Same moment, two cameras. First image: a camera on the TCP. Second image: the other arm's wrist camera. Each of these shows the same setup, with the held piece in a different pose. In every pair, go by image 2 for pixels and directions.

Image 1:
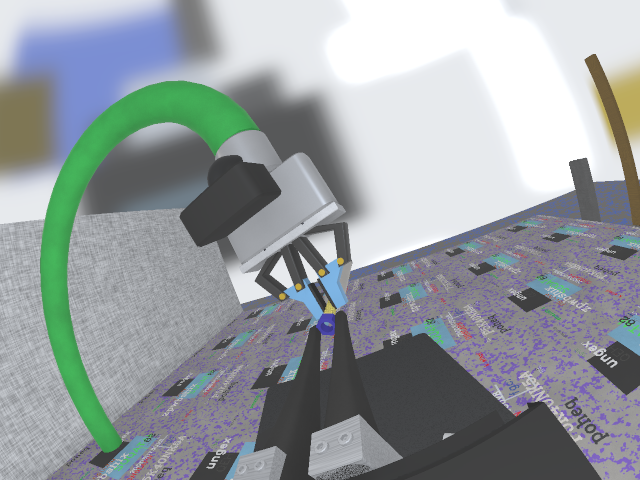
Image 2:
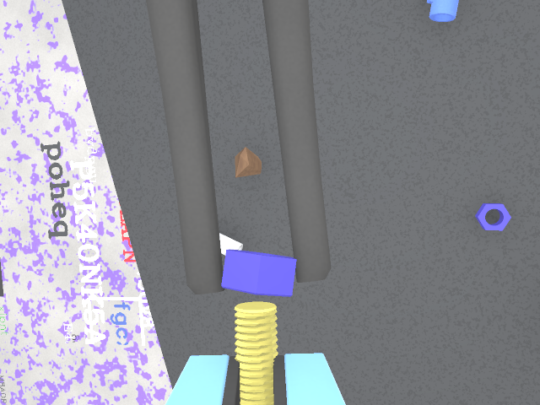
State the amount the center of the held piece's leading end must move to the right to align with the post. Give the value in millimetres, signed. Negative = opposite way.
-0.3
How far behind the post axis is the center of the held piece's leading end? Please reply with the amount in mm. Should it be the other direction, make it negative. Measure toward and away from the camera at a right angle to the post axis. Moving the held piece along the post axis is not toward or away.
2.0
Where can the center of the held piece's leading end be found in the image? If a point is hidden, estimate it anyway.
x=257, y=290
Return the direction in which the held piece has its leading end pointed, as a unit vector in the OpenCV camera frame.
[-0.13, 0.99, -0.09]

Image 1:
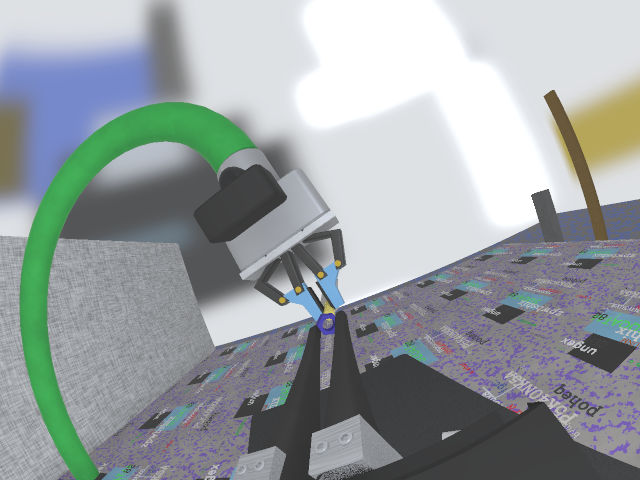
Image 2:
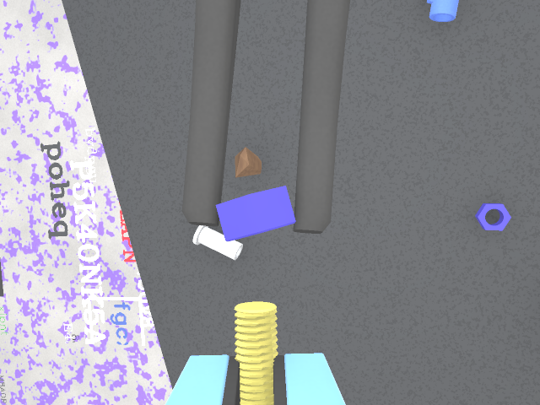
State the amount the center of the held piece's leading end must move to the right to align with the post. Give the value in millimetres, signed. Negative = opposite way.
-1.4
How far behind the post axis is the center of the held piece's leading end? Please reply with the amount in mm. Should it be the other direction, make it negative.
0.0
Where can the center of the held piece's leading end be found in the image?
x=261, y=231
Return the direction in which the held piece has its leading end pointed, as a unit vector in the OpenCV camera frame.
[0.27, 0.96, -0.04]
